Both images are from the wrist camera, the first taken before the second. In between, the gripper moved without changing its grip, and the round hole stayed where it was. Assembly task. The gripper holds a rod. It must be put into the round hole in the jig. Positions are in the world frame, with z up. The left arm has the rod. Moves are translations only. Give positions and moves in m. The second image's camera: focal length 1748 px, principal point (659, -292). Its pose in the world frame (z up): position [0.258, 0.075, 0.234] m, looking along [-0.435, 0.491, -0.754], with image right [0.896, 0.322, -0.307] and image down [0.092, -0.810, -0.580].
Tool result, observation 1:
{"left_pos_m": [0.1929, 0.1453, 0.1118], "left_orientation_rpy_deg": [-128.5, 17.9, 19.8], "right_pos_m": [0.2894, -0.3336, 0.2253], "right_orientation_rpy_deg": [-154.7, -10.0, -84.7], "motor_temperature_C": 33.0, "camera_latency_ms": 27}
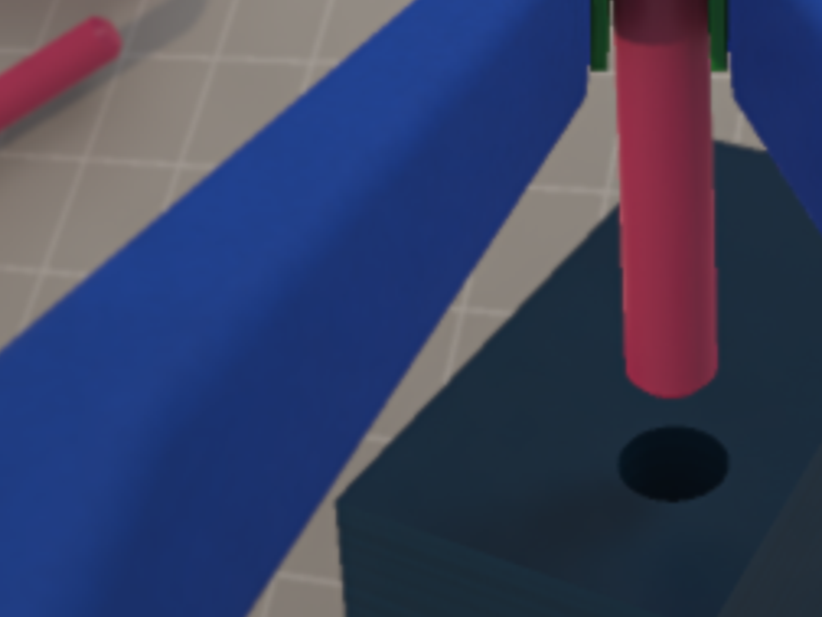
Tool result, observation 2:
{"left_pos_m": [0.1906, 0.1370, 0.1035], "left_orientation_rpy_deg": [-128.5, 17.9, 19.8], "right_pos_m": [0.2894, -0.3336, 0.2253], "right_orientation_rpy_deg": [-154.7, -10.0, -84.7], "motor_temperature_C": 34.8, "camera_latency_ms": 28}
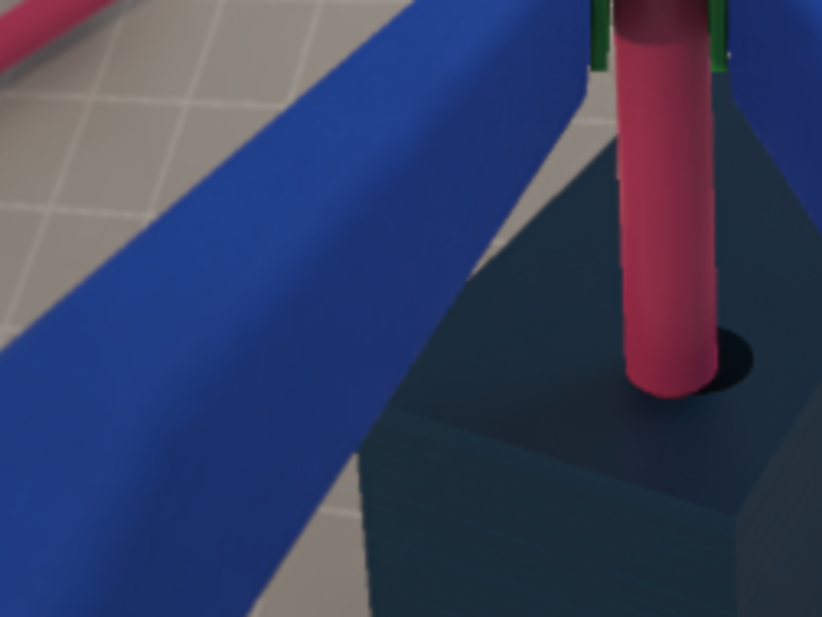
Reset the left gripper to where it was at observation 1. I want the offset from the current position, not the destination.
[0.0023, 0.0083, 0.0083]
